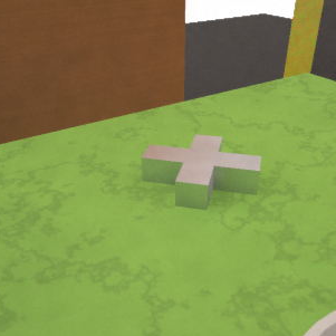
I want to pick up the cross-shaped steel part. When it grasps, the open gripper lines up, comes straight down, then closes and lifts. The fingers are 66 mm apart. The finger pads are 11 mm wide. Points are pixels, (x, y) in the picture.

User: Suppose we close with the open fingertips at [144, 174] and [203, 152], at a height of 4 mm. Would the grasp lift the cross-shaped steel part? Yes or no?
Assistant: No
